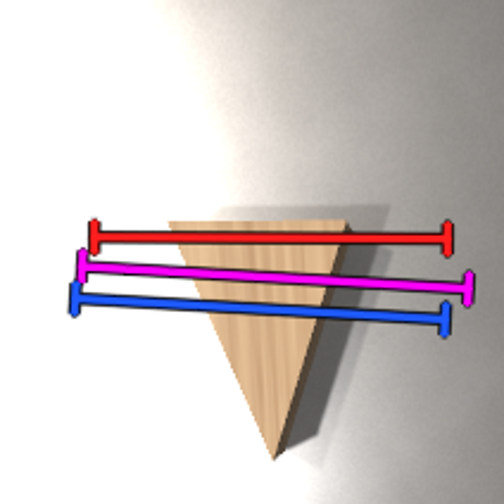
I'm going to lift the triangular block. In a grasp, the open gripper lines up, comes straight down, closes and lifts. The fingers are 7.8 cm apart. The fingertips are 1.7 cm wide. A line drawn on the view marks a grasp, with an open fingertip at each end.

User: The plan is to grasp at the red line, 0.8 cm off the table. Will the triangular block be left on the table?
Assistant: No.
